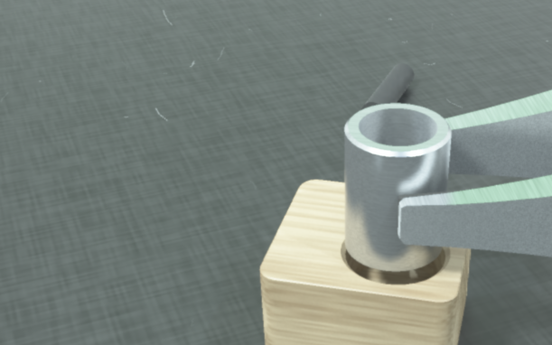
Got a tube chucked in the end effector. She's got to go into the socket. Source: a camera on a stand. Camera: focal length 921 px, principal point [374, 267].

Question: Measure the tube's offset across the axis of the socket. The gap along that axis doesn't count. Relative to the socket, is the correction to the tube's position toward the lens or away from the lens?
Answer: Toward the lens
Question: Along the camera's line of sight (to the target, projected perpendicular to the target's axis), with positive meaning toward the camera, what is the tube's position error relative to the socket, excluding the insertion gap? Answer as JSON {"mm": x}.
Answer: {"mm": -2.4}
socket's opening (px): [395, 251]
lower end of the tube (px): [393, 241]
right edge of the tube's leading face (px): [442, 243]
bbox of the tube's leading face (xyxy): [344, 214, 442, 271]
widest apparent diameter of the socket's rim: 100 px
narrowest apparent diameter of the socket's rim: 59 px
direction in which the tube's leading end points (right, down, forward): [-0.02, 0.80, 0.60]
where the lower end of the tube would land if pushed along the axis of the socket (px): [393, 247]
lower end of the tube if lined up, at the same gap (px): [395, 245]
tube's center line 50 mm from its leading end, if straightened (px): [397, 129]
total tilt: 0°
